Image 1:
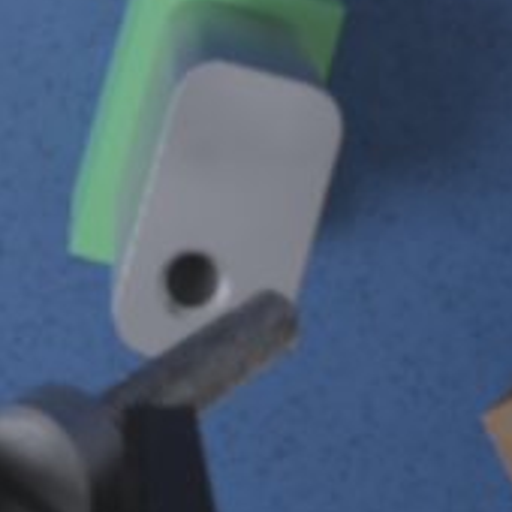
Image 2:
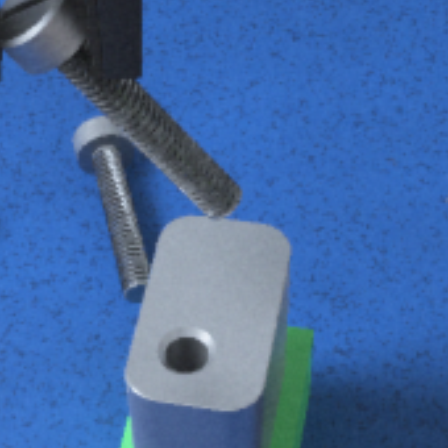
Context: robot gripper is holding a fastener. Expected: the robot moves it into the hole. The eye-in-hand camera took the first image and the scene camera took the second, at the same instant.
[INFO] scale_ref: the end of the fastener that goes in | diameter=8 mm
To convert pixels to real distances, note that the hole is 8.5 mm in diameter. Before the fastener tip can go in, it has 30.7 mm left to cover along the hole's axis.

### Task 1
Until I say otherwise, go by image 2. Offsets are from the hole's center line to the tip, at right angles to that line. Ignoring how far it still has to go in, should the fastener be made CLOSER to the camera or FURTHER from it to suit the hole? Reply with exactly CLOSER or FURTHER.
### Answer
CLOSER
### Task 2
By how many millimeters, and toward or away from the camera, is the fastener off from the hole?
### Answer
10.0 mm away from the camera.
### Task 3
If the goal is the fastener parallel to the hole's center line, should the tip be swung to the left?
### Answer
Yes
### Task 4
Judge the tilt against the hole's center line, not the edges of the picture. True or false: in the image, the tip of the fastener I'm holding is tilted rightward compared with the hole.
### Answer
True
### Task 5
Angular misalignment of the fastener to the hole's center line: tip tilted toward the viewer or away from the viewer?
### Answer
Toward
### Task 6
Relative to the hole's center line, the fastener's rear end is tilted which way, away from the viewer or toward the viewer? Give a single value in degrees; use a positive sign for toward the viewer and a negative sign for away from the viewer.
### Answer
-4.0
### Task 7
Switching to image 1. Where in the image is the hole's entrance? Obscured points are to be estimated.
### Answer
(193, 284)
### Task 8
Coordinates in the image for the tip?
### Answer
(273, 319)
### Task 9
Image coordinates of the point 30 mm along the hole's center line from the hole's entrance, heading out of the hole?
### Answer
(208, 391)
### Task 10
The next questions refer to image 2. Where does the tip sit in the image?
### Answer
(225, 202)
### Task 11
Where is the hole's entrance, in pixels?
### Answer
(186, 350)
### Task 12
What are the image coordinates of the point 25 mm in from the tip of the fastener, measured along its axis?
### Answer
(139, 117)
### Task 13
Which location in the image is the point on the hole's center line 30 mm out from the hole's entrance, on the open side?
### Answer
(182, 250)
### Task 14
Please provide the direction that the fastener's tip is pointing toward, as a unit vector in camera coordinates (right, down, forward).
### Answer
[0.60, 0.47, 0.65]
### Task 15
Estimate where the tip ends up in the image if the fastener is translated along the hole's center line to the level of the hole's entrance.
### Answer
(225, 307)
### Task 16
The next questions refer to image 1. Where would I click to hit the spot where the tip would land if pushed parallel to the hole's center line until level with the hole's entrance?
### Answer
(248, 221)
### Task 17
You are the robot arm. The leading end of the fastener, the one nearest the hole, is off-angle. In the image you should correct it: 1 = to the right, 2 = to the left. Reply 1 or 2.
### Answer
2
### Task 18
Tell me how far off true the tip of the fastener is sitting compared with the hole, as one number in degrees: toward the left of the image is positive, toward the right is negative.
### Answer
-32.0°
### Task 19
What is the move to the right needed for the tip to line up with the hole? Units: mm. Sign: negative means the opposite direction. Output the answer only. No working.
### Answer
-10.1
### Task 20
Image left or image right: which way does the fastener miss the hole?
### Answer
Image right
